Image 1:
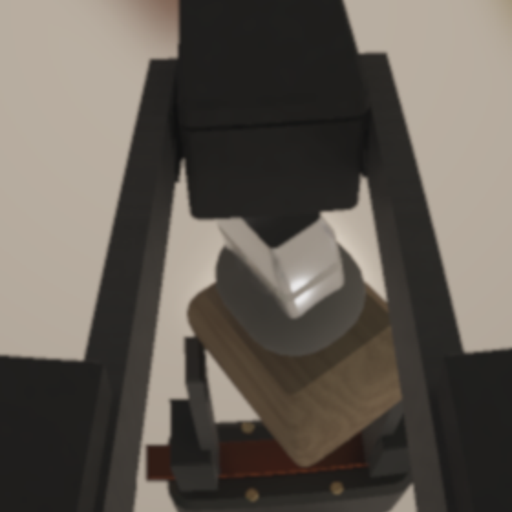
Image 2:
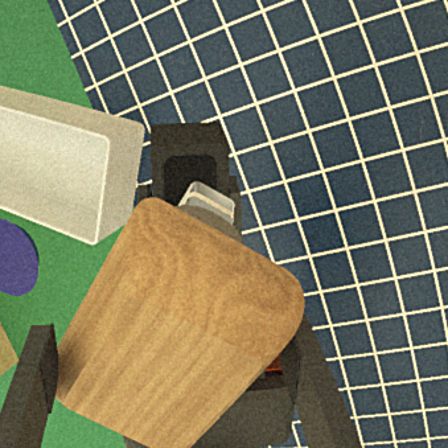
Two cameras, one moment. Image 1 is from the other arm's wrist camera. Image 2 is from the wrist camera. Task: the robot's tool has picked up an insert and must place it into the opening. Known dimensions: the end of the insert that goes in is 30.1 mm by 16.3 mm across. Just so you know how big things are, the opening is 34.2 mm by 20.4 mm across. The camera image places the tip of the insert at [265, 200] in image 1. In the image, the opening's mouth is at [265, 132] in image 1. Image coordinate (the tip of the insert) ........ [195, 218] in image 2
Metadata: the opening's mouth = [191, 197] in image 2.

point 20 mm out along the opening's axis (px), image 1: [266, 200]
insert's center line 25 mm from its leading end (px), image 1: [284, 265]
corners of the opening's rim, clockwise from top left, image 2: [163, 157], [217, 155], [216, 234], [166, 236]
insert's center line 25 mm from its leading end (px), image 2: [187, 254]
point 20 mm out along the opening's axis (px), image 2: [194, 221]
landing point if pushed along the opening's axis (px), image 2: [191, 189]
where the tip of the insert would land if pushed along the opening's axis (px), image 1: [264, 120]
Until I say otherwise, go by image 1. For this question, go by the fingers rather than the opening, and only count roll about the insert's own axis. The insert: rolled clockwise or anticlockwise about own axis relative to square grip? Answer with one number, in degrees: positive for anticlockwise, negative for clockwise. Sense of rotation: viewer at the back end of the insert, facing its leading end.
-29.9
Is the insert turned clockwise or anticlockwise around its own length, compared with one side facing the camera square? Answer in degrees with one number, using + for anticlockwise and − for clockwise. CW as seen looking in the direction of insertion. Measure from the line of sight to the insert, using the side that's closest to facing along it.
-22.1
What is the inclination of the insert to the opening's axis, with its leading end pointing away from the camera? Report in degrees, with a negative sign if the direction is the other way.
-1.5
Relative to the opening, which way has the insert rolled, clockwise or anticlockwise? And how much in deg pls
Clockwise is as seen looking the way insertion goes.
29.8° clockwise
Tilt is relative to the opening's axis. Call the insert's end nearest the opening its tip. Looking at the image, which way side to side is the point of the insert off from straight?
Left
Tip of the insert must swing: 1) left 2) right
2
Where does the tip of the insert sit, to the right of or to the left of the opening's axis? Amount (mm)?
0.3 mm left
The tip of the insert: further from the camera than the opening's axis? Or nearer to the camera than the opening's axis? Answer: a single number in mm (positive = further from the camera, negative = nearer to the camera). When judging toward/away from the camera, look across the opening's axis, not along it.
+3.3
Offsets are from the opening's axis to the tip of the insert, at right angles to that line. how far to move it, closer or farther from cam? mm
closer, 3.3 mm
